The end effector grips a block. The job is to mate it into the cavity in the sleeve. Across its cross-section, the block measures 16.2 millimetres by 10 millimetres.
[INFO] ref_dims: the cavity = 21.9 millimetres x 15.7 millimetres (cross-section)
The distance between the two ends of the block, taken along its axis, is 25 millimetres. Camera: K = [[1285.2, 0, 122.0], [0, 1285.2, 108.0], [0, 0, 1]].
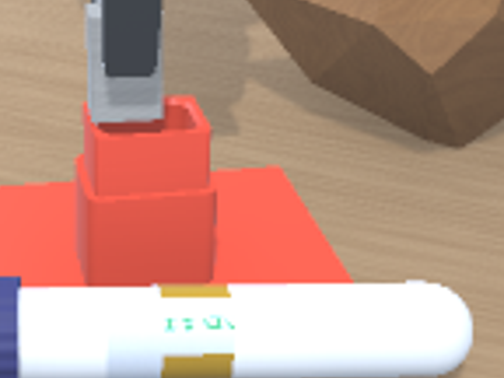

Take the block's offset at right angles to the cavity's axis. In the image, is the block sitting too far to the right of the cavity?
No
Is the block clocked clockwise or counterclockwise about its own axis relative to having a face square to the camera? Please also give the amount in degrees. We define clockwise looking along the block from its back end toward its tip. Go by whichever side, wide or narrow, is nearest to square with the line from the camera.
Counterclockwise, 7°
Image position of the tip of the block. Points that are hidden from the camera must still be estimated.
[125, 112]
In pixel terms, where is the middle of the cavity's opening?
[145, 116]
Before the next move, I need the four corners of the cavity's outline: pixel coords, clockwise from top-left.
[93, 105], [185, 99], [200, 127], [104, 134]
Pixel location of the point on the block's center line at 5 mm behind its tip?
[125, 92]
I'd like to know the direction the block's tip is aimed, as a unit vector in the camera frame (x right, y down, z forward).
[0.01, 0.92, 0.40]
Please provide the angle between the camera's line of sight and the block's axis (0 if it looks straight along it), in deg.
66°
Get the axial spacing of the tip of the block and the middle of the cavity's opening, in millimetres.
1.5 mm
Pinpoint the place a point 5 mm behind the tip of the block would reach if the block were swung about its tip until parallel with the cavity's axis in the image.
[125, 92]
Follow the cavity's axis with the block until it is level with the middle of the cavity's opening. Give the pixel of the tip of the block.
[125, 118]
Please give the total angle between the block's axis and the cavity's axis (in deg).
1°
